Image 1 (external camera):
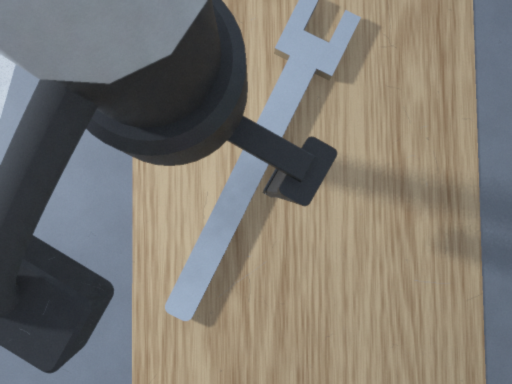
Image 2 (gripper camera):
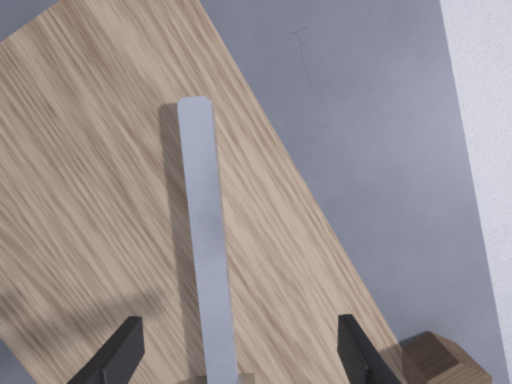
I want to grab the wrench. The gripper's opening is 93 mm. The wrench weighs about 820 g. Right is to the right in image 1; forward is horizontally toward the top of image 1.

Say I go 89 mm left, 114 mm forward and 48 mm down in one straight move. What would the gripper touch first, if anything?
Nothing
